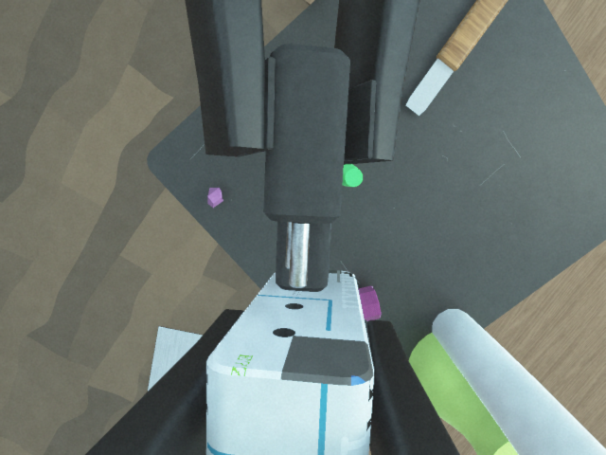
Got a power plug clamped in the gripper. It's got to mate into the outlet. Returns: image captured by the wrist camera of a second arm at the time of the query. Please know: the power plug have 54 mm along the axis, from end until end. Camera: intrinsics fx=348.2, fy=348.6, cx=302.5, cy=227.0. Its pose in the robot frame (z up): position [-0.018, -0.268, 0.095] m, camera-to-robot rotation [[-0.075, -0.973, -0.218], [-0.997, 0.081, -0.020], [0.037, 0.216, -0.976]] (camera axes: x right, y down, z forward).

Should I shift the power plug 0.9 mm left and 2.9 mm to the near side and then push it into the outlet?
Not yet. Turn the power plug 11° clockwise, as seen from its back end. Then make that move, and guide it straight in.
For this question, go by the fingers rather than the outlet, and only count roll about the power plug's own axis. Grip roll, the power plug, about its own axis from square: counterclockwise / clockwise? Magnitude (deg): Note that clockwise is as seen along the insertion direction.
23° clockwise
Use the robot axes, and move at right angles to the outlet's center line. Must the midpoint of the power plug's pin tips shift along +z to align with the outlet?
yes
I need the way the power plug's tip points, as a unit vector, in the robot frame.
[-0.99, 0.13, 0.10]
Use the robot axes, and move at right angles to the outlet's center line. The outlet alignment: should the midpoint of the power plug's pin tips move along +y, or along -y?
+y
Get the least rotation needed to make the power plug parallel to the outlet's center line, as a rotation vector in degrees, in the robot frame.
[0, 0, 1]
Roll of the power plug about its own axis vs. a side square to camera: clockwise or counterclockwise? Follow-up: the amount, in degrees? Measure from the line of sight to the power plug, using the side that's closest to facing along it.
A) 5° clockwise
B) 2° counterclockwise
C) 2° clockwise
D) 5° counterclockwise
D
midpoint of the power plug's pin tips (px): (294,276)
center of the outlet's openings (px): (289,318)
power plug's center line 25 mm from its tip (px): (299,182)
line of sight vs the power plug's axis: 76°
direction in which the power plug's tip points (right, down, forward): [-0.05, 0.99, 0.11]
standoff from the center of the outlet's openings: 10.6 mm
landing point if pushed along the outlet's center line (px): (293,314)
